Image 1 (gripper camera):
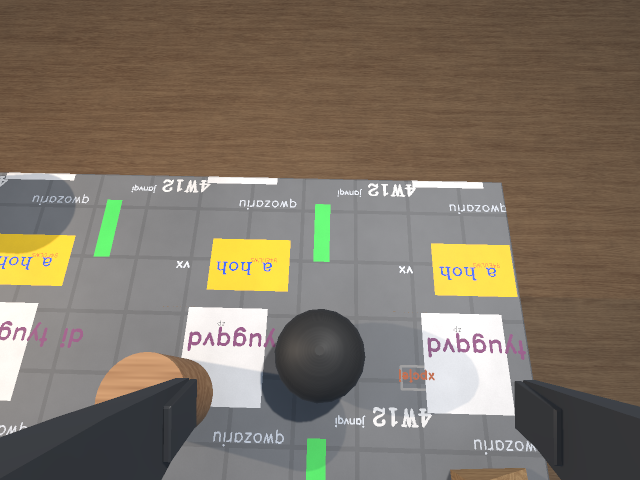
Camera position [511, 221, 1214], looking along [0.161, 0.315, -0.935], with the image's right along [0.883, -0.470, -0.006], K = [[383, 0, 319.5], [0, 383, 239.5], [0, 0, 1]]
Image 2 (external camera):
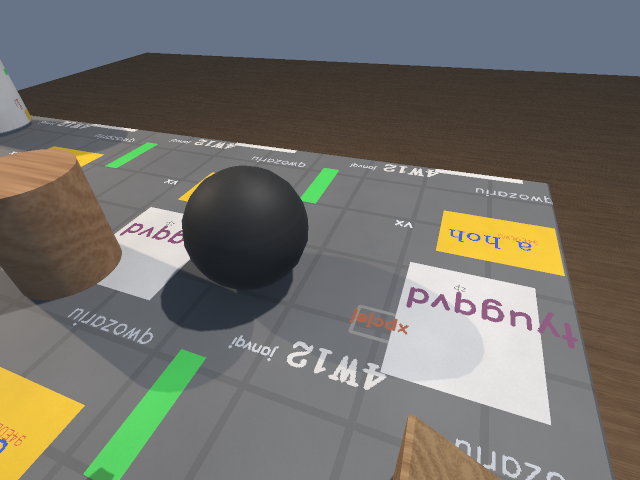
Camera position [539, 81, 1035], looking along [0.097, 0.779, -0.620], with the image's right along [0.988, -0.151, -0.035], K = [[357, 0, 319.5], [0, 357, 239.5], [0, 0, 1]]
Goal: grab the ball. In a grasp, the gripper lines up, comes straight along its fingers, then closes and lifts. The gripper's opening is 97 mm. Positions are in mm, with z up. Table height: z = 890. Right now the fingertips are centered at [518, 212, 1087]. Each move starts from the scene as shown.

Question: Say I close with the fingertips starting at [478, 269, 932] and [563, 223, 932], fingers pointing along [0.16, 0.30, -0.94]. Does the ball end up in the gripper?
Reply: Yes

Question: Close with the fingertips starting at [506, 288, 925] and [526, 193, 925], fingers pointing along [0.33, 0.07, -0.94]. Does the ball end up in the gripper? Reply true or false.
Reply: true

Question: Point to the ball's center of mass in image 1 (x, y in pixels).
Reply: [319, 354]

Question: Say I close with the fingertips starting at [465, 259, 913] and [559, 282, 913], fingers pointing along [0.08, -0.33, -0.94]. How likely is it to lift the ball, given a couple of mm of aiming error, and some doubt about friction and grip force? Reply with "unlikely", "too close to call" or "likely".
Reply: unlikely

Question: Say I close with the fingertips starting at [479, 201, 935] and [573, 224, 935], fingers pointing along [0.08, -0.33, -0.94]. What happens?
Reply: It slips out as the fingers close.

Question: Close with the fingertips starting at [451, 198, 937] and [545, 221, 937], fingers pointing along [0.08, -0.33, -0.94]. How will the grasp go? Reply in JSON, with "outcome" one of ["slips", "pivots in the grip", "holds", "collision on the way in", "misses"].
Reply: {"outcome": "collision on the way in"}
